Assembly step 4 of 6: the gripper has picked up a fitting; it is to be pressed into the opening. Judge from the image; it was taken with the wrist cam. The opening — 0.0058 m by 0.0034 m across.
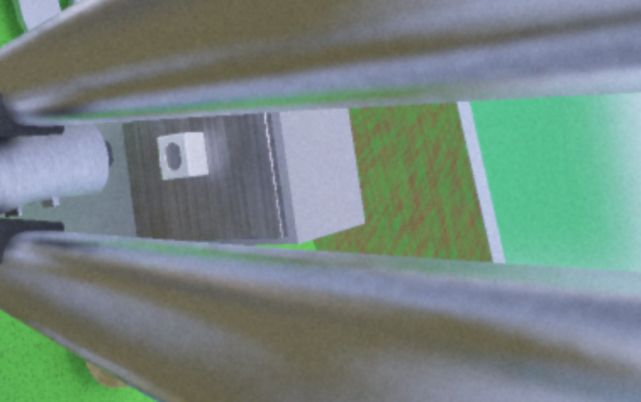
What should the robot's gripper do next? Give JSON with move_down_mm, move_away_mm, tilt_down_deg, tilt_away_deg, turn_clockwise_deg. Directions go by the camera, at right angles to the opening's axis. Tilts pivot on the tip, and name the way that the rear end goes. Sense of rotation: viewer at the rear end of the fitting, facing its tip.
{"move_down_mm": 1.5, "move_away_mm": -4.0, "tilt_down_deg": -4, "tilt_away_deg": 0, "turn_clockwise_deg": 0}
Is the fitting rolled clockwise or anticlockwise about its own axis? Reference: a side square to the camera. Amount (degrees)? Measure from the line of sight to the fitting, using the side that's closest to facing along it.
clockwise, 1°
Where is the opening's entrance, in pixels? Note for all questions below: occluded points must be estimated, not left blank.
[173, 156]
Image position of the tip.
[106, 153]
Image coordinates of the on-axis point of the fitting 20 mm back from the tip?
[43, 165]
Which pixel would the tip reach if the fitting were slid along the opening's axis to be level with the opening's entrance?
[155, 150]
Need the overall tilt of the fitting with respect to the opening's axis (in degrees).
4°
